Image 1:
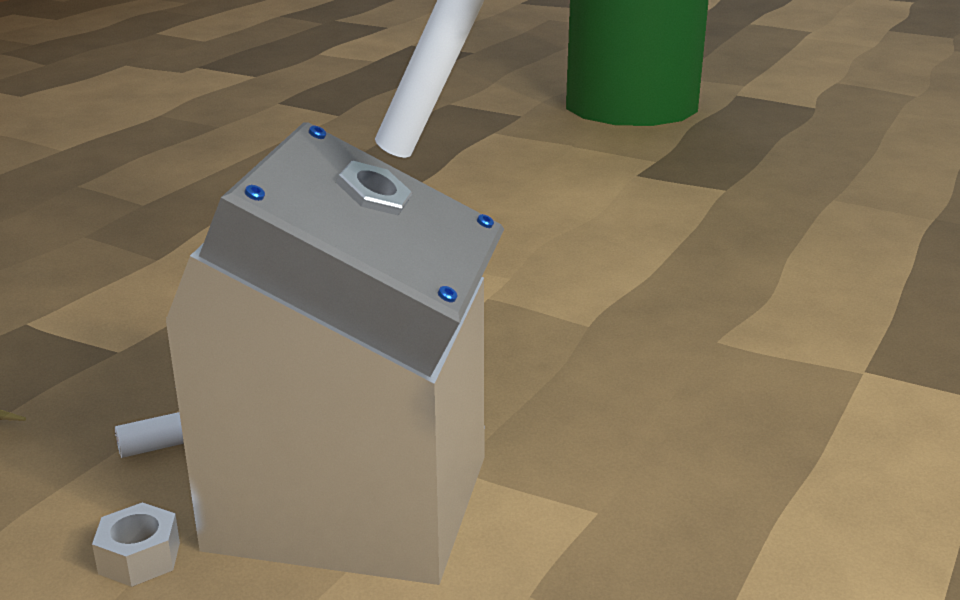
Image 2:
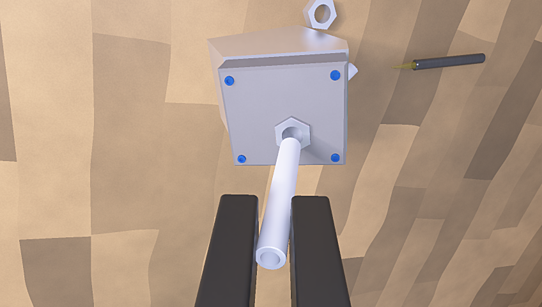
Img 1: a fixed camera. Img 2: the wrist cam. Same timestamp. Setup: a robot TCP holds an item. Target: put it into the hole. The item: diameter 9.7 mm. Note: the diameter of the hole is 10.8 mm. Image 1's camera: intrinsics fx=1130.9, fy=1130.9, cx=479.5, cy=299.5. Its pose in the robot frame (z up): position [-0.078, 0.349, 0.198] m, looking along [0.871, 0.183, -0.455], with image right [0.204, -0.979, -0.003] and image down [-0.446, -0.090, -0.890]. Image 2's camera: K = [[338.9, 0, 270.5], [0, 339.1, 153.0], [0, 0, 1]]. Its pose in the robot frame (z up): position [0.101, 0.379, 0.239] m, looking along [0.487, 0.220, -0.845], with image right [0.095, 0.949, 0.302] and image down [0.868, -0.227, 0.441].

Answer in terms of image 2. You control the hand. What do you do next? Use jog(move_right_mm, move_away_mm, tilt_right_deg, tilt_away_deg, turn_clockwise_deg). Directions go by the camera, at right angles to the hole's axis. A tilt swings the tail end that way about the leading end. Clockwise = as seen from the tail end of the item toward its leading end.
jog(0.0, 0.2, 0, 0, 0)
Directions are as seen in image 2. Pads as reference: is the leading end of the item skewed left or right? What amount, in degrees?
right, 7°
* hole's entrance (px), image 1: (376, 182)
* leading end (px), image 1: (393, 146)
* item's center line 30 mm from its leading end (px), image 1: (443, 38)
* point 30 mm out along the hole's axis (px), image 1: (424, 79)
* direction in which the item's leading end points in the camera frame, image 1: [-0.42, 0.77, 0.48]
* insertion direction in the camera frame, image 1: [-0.42, 0.76, 0.49]
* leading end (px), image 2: (290, 146)
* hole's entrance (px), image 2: (292, 136)
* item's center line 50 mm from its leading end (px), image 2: (277, 216)
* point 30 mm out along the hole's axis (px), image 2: (286, 168)
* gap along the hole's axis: 11.1 mm
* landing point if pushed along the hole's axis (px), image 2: (292, 136)
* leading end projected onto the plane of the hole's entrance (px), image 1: (376, 182)
